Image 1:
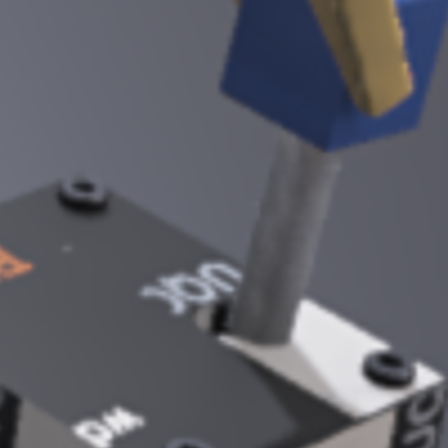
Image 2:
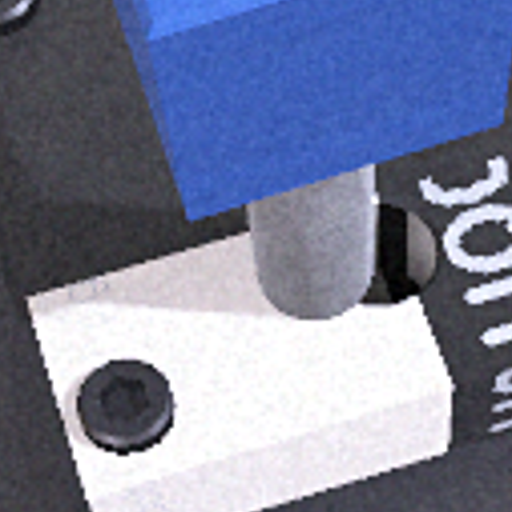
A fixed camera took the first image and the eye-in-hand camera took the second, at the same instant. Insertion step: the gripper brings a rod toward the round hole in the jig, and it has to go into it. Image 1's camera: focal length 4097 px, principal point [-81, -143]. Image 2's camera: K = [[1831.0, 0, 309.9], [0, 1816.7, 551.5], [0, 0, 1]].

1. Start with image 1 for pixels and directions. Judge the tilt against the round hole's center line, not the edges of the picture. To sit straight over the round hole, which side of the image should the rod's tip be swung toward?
Right
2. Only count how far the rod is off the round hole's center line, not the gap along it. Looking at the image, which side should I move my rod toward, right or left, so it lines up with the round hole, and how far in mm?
Left, 4 mm
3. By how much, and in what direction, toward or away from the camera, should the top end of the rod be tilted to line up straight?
3° toward the camera
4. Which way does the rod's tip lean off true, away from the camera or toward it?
Toward
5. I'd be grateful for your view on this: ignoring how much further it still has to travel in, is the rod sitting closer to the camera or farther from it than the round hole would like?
closer
